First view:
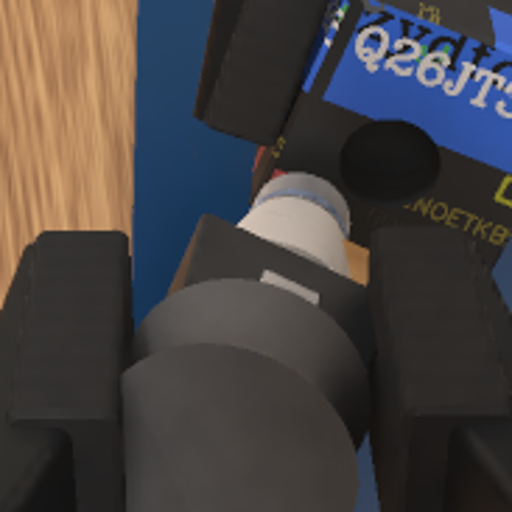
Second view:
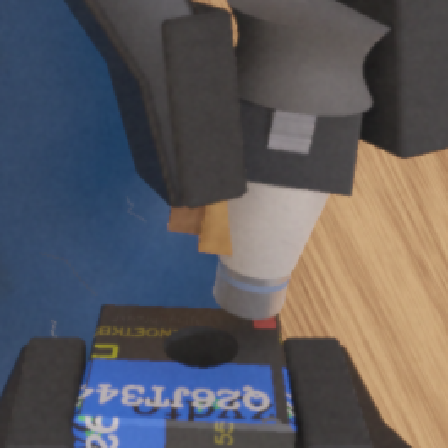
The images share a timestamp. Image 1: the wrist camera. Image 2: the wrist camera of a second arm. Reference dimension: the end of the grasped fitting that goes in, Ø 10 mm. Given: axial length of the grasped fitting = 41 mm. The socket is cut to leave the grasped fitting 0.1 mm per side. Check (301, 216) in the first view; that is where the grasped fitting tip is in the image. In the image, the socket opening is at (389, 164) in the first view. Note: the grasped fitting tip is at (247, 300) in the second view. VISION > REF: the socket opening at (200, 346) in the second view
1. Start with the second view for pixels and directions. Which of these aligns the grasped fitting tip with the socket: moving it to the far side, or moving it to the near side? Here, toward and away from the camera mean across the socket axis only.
near side
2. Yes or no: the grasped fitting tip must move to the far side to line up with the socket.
no
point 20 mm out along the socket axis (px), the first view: (394, 274)
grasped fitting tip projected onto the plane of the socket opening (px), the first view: (302, 201)
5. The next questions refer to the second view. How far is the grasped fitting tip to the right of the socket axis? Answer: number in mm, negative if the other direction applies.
6.2
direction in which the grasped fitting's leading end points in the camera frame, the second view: [-0.13, 0.90, 0.42]
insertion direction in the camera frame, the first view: [0.11, -0.37, 0.92]
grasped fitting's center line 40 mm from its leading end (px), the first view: (226, 452)
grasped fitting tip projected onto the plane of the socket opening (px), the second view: (246, 318)
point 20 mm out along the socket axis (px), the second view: (204, 210)
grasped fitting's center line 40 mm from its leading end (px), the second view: (305, 22)
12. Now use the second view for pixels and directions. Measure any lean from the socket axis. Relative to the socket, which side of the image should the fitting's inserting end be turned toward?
Right
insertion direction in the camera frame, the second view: [0.00, 0.92, 0.39]
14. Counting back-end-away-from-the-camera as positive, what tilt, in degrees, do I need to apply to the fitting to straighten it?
2 degrees
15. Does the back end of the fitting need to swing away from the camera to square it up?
Yes
